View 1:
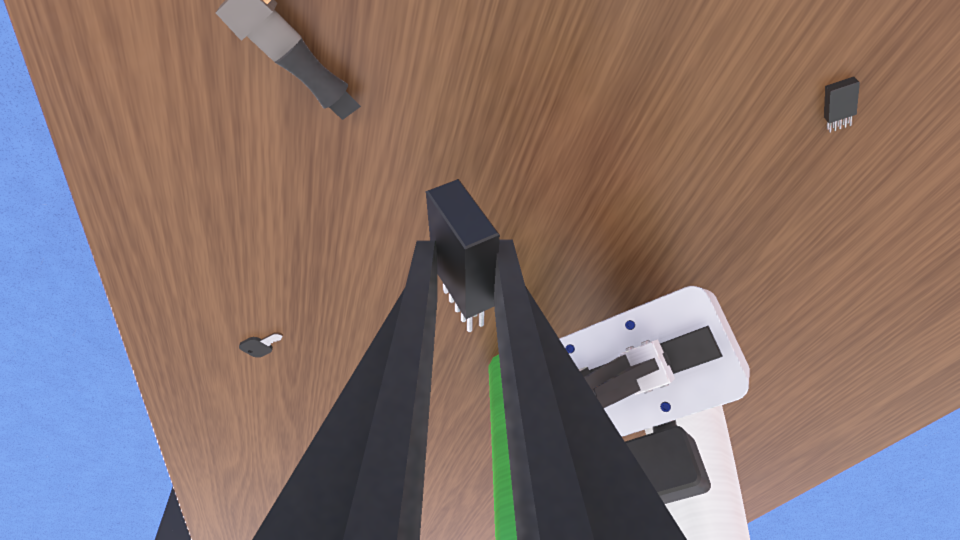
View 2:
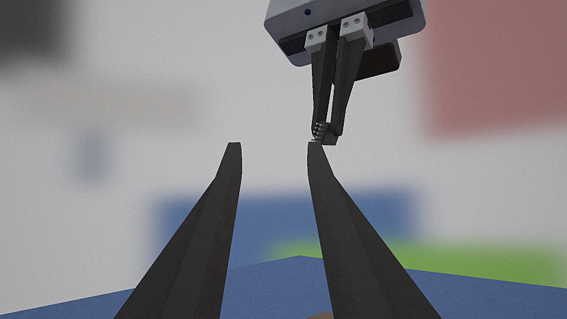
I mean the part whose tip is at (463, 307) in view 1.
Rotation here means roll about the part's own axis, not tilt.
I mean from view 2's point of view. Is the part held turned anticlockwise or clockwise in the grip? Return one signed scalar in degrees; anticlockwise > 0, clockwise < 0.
-27
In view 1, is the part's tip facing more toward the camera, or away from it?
away
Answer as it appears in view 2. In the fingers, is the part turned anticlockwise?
no
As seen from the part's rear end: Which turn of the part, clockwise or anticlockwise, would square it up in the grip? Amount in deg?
clockwise, 27°
